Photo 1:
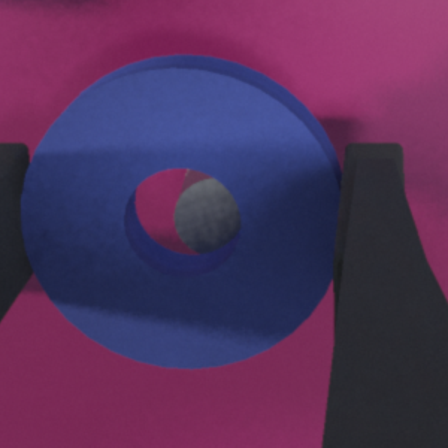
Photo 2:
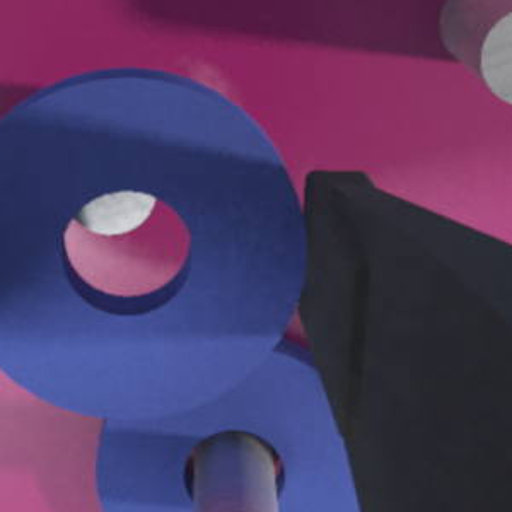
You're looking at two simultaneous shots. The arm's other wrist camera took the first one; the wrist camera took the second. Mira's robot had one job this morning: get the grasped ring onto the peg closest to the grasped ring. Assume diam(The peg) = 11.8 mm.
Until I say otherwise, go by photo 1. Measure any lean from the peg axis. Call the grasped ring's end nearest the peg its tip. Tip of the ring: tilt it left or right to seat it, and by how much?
Left by 3°
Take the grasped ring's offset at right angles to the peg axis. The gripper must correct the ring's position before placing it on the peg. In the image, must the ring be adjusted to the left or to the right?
To the right
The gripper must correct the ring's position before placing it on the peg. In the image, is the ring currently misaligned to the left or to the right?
To the left
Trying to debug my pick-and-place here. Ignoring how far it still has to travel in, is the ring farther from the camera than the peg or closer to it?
Closer
